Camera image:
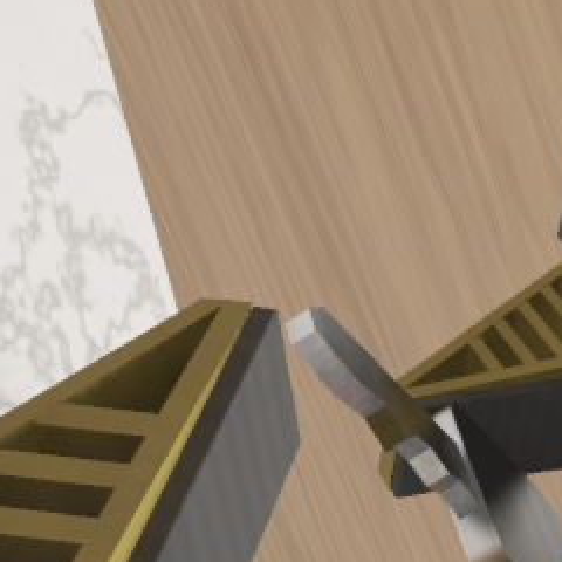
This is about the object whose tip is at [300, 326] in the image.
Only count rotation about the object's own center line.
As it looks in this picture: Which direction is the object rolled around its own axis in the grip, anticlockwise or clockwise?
clockwise
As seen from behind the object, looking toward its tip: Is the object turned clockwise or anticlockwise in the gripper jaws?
anticlockwise
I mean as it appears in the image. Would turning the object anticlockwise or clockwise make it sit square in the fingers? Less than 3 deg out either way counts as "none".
anticlockwise
